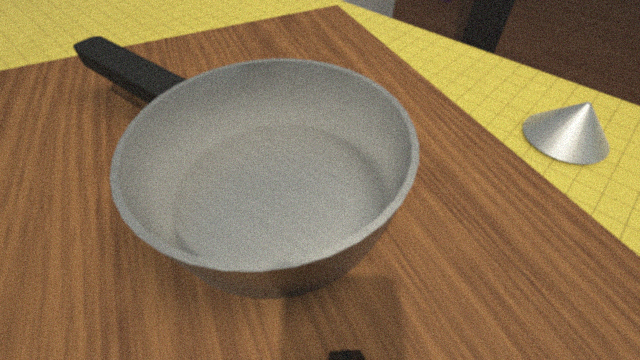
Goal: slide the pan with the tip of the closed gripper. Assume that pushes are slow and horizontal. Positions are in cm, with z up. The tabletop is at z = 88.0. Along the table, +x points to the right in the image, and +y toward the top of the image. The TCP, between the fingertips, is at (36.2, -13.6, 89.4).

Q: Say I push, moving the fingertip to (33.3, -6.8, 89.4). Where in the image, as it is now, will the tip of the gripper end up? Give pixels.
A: (285, 215)

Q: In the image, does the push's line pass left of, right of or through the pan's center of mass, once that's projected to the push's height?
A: Through it

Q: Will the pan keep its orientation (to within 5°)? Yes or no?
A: Yes
